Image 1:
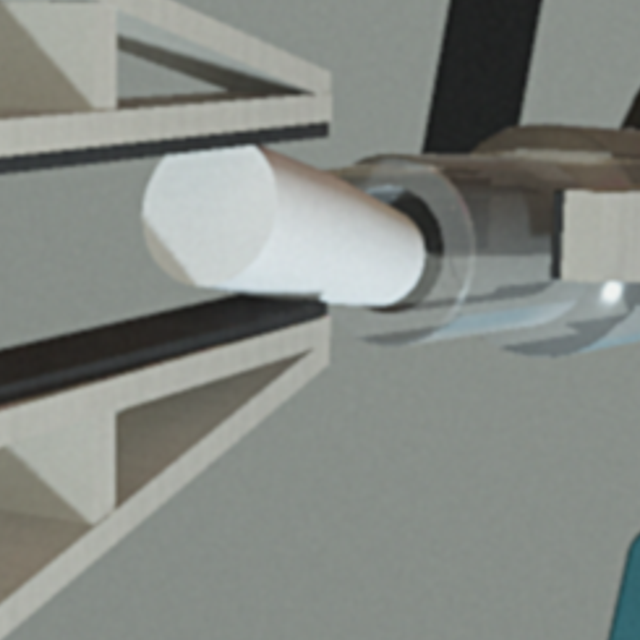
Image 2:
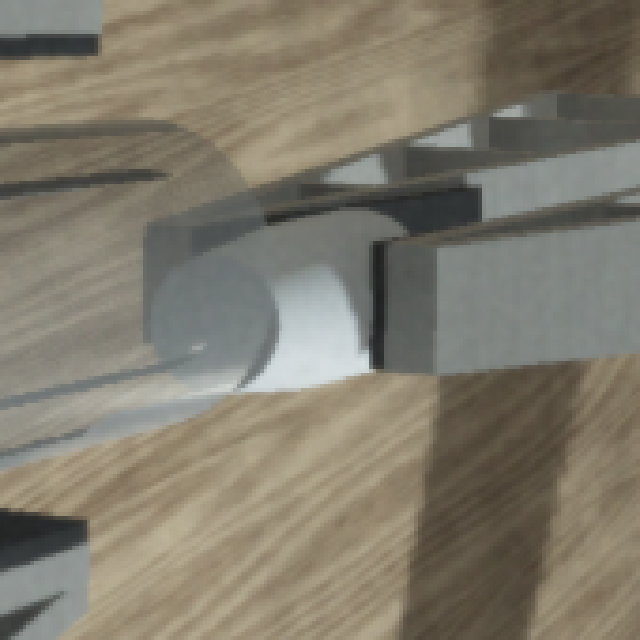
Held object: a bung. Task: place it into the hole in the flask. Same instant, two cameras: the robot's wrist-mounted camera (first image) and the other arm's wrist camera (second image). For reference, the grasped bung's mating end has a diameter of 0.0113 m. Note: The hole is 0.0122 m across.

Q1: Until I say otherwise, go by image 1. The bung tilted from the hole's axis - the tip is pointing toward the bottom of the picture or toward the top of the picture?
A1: down

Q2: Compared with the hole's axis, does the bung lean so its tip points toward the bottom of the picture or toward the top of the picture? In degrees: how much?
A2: down, 9°

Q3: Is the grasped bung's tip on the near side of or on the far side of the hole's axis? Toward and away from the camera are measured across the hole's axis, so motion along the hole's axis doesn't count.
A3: near side

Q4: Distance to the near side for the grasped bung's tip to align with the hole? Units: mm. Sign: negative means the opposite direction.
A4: -4

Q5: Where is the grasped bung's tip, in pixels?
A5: [380, 256]

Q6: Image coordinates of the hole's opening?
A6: [387, 249]

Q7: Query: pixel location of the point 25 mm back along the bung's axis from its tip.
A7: [240, 217]

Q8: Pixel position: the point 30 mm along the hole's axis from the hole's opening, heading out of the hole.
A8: [209, 260]

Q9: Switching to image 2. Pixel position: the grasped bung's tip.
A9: [214, 324]

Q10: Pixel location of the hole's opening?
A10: [142, 271]

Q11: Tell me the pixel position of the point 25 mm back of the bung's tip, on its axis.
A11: [335, 294]

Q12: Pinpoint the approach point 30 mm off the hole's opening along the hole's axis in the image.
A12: [364, 233]

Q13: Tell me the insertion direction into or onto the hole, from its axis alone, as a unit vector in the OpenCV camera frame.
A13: [-0.43, 0.00, -0.90]

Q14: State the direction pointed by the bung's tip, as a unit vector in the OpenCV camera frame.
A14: [-0.28, -0.03, -0.96]

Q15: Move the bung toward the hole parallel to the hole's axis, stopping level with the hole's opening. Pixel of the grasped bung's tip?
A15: [143, 339]

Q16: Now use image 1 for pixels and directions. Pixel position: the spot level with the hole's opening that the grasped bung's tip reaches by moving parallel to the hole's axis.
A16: [425, 253]
